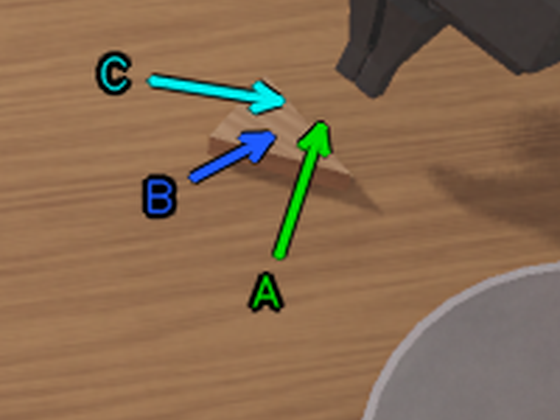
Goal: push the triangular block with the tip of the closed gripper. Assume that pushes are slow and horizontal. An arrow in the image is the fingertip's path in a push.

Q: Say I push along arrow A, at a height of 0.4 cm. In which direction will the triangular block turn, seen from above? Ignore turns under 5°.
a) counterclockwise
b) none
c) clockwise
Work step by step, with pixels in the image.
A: The push goes from (279, 254) to (321, 127).
In the image, it goes mostly up.
The center of mass is at (273, 136).
The push's line passes right of the center of mass.
Pushing up, right of the center of mass, turns it counterclockwise.
Answer: a
